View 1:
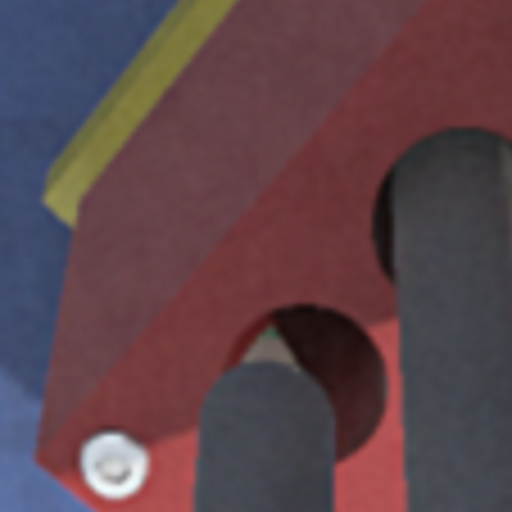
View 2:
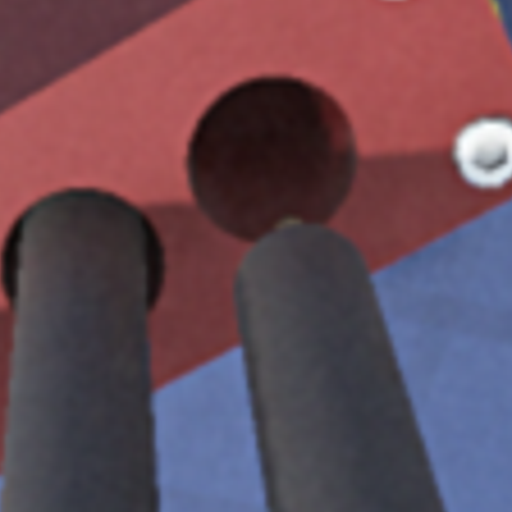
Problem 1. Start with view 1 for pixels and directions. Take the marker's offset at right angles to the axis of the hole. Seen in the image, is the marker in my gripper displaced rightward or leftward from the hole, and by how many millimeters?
Leftward, 3.3 mm

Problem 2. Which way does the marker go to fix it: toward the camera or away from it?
Away from the camera, 4.8 mm.

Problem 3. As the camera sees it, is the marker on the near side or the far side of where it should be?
the near side
